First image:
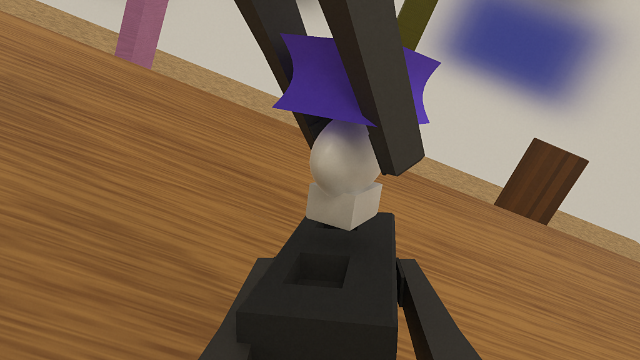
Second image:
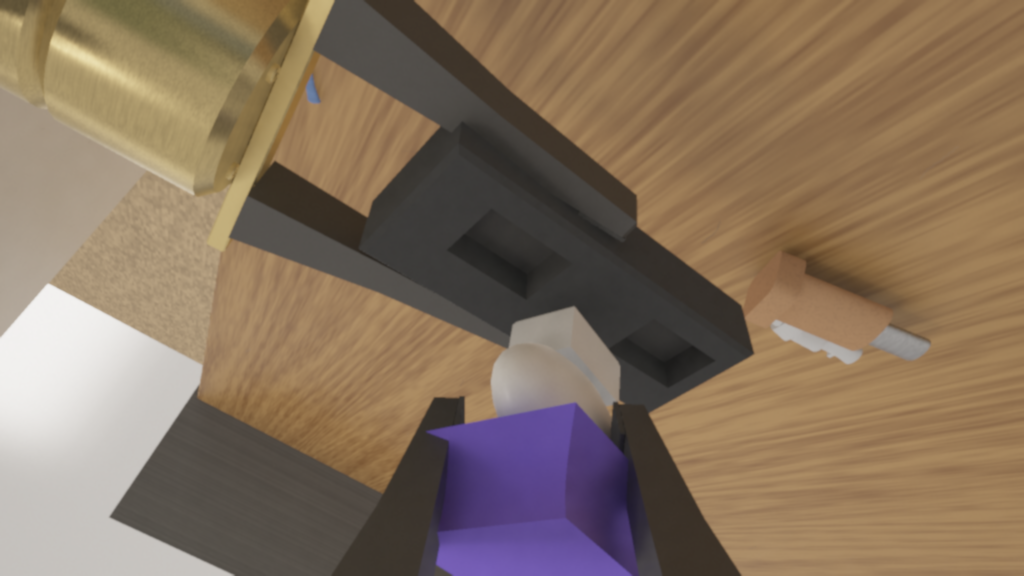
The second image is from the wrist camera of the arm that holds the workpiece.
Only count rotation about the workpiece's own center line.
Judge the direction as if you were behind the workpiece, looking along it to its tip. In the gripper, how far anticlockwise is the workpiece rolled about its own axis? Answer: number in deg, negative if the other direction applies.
32
